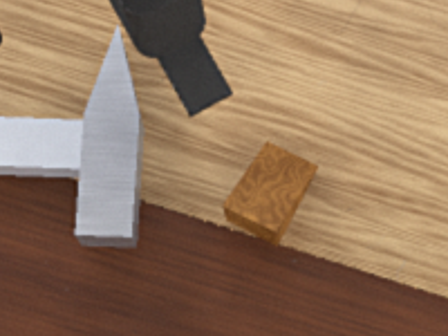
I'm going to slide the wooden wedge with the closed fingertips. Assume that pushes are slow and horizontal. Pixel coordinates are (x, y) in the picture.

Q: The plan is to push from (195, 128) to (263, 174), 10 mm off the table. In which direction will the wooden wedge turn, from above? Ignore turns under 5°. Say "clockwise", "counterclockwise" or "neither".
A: clockwise
